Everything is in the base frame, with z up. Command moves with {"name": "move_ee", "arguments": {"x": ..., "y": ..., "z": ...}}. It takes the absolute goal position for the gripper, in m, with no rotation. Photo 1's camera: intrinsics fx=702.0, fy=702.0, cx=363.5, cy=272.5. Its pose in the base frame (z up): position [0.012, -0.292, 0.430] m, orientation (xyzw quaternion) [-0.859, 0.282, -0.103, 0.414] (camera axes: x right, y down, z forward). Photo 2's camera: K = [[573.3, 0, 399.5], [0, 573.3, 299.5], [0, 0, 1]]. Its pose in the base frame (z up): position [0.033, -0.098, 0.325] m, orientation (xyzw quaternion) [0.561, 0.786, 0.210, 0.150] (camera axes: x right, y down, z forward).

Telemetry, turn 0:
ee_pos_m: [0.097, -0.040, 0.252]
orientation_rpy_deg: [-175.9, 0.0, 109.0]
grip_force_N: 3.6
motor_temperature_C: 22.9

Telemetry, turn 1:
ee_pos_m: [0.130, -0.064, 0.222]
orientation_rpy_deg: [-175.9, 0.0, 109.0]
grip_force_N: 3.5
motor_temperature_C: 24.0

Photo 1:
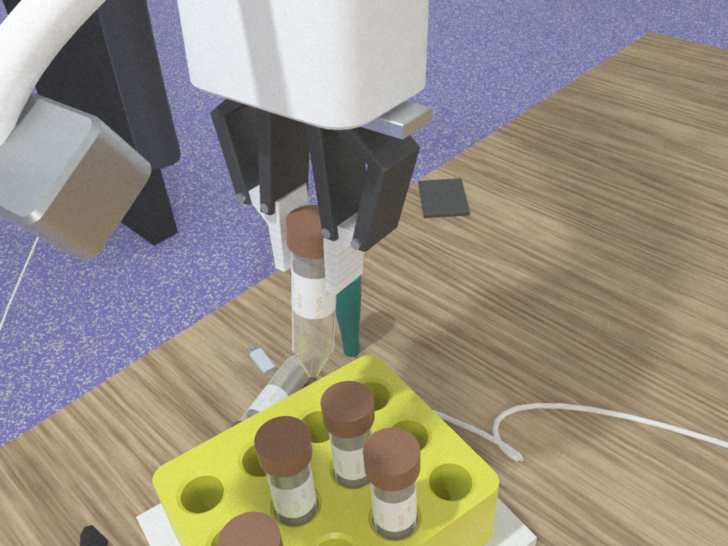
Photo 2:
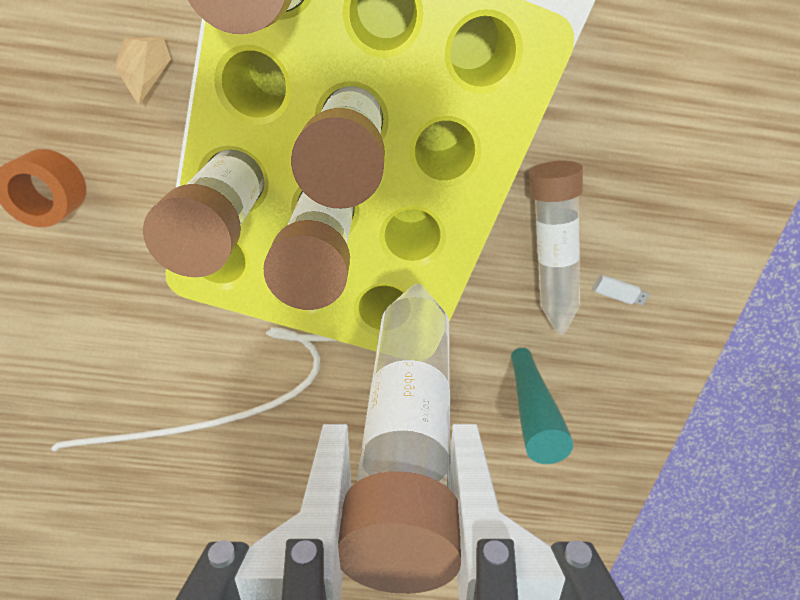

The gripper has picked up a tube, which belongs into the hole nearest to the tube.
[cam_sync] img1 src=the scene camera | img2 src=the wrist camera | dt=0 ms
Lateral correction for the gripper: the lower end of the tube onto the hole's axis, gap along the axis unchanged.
{"name": "move_ee", "arguments": {"x": 0.128, "y": -0.066, "z": 0.222}}
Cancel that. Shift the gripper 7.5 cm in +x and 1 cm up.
{"name": "move_ee", "arguments": {"x": 0.205, "y": -0.064, "z": 0.232}}
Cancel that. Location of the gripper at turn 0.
[0.097, -0.040, 0.252]
